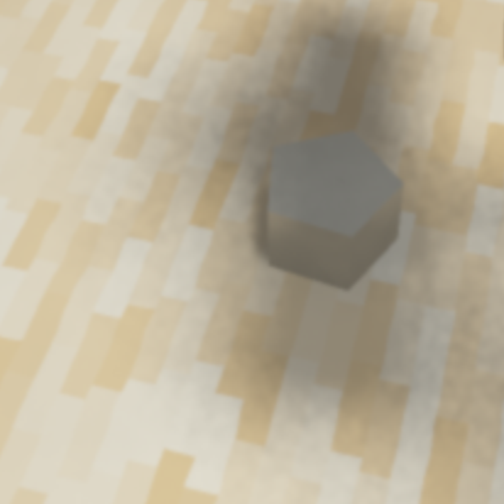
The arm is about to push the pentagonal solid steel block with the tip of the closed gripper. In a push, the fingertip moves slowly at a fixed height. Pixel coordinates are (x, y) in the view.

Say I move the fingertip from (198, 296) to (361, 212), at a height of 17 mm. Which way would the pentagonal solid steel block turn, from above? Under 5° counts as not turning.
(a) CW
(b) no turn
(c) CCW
c
